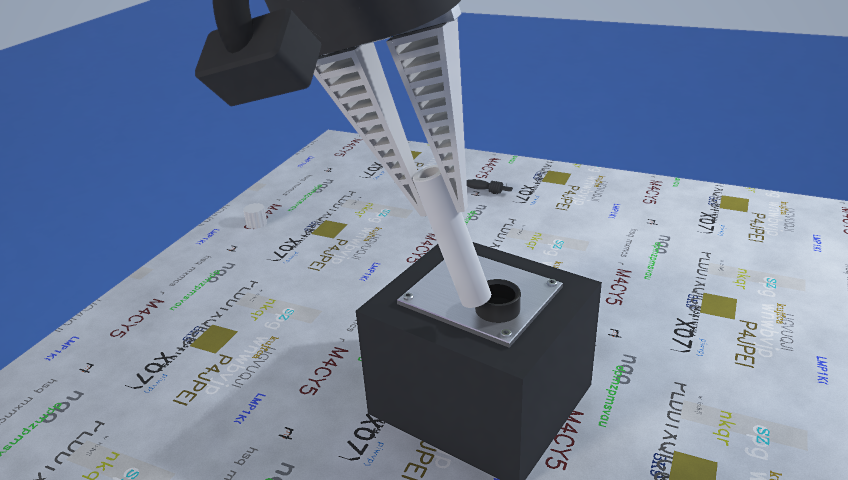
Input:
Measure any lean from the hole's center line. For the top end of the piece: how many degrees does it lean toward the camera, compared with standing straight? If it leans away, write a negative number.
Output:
-1.8°
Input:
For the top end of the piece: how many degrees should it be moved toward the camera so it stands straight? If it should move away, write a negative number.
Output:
+1.8°
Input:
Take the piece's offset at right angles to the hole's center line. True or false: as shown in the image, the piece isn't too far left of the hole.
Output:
False
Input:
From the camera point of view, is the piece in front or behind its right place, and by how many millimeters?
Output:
In front, 11.1 mm
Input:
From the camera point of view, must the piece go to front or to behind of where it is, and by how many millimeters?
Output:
To behind, 11.1 mm
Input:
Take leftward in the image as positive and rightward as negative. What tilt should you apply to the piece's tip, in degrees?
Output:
17.1°
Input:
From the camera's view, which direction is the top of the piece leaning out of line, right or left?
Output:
Left
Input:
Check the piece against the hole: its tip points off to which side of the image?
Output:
Right
